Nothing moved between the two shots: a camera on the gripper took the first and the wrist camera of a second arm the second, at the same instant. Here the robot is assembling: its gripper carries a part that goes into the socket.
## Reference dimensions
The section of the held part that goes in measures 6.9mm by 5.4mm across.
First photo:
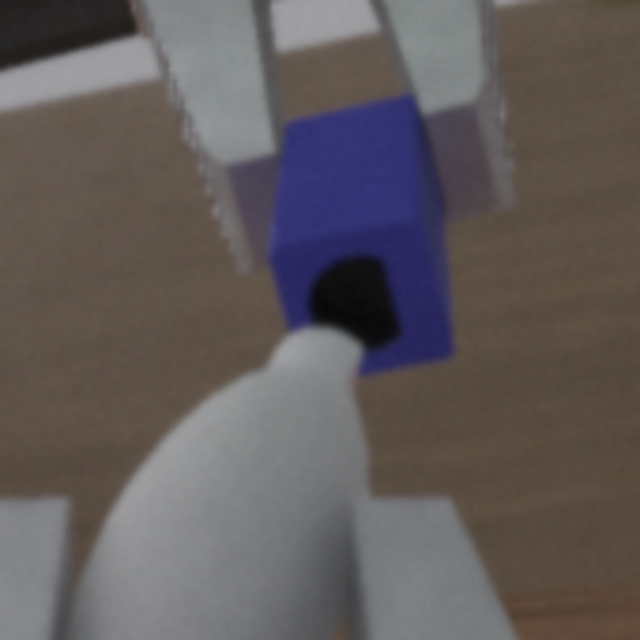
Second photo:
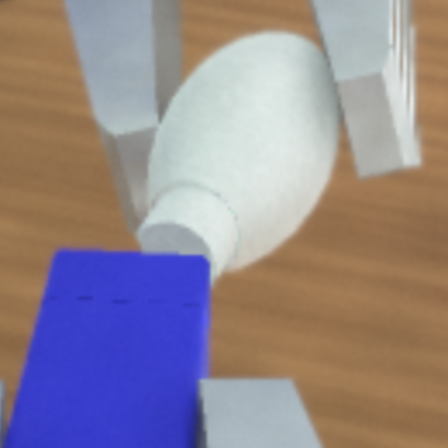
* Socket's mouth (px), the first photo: [361, 304]
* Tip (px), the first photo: [325, 373]
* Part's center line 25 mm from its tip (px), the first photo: [202, 614]
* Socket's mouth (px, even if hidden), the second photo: [131, 321]
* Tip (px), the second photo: [172, 262]
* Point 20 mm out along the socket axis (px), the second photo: [153, 191]
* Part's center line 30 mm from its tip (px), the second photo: [274, 103]
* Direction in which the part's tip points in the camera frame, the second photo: [-0.33, 0.31, -0.89]
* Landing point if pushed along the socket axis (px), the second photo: [164, 324]
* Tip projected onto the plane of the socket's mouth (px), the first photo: [329, 311]

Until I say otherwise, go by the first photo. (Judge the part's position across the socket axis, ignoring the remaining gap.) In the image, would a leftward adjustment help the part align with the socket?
No

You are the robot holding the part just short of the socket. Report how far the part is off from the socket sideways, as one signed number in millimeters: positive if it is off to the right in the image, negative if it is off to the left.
-2.2 mm

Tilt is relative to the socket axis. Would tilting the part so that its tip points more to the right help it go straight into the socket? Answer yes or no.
no

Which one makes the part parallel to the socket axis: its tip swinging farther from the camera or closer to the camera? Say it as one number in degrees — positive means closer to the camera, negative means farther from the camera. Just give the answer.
-3.4

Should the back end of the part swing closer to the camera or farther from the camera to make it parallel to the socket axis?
Closer

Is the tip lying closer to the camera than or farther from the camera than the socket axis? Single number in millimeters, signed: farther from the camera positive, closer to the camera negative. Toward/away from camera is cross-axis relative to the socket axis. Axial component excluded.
0.7

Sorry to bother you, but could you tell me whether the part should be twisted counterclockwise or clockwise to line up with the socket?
Counterclockwise
